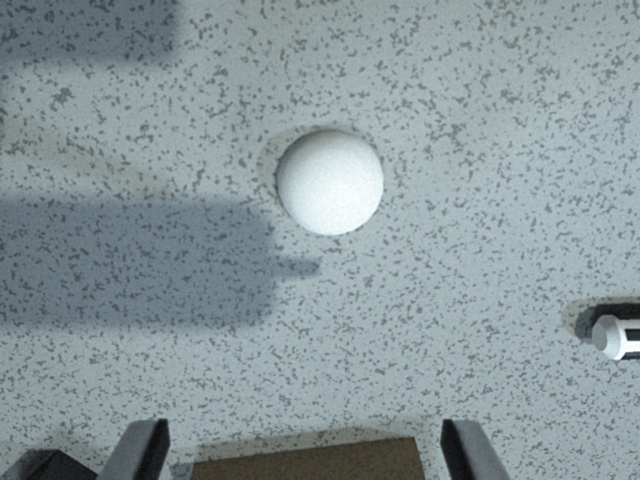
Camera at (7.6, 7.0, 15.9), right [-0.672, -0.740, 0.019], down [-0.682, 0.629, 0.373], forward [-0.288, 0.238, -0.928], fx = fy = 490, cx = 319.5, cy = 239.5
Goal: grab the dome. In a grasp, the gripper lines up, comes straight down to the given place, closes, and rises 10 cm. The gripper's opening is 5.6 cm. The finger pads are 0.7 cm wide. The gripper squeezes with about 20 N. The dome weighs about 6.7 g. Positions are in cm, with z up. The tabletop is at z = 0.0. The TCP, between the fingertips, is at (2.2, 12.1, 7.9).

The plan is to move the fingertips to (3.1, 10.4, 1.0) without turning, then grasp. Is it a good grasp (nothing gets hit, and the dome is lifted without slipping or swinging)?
No

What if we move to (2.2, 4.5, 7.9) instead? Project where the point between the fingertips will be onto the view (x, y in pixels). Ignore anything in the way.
(633, 190)

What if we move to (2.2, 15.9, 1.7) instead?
(225, 357)
